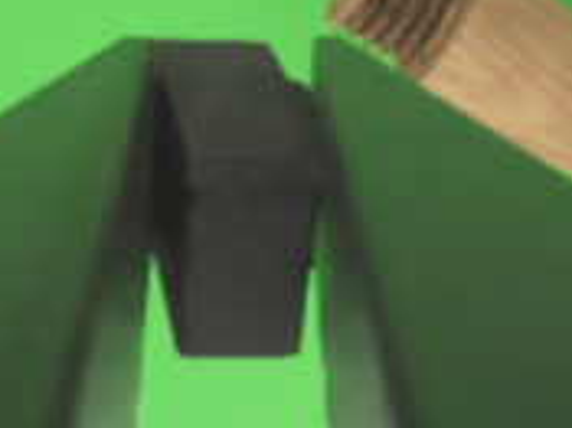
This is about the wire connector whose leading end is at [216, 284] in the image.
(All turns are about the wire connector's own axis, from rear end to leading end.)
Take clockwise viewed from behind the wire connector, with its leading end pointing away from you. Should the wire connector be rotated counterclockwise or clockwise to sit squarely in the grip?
Clockwise
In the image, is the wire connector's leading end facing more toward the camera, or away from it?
Away
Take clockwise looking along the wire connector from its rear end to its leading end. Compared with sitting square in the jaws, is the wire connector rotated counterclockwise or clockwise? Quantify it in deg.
9° counterclockwise
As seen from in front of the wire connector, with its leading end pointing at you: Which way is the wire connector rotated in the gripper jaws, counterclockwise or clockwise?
Clockwise
